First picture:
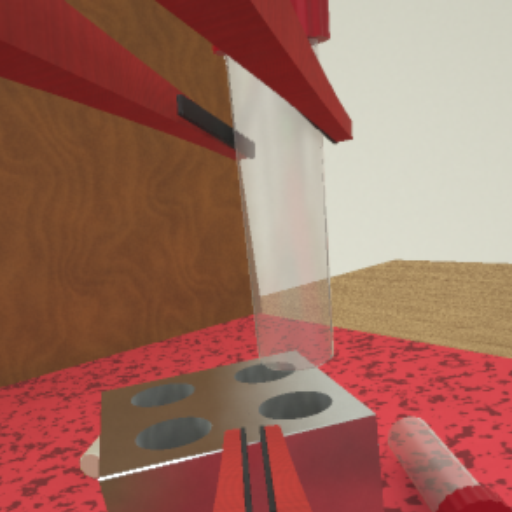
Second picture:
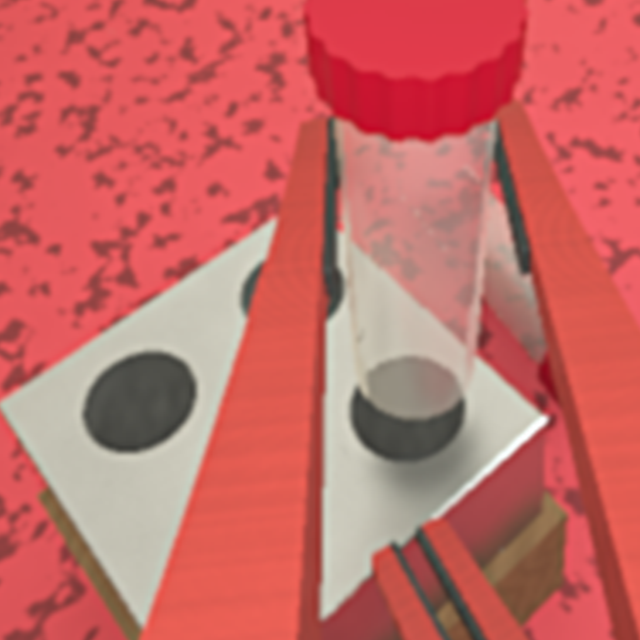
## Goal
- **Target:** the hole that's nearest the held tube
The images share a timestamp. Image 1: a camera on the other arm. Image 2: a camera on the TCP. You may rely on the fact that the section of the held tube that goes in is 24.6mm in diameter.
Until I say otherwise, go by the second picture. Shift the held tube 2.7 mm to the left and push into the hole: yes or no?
No. Tilt the held tube's tail end 4° to the left and 3° away from the viewer, pivoting on its lower end. Then make that move, and push it straight in.
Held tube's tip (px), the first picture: (296, 358)
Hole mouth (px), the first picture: (295, 404)
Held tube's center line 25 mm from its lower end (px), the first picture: (290, 282)
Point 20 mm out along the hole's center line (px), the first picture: (287, 348)
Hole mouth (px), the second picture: (407, 407)
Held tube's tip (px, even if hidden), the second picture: (414, 364)
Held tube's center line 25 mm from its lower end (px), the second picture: (414, 298)
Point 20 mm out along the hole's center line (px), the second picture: (399, 356)
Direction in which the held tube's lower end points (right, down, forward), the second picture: [-0.01, 0.69, 0.73]
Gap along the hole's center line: 16.5 mm
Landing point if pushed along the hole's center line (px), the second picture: (419, 406)
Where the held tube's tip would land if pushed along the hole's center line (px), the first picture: (302, 404)
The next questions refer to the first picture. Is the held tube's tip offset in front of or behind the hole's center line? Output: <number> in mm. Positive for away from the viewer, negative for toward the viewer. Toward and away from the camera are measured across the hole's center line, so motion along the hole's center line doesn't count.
-1.1
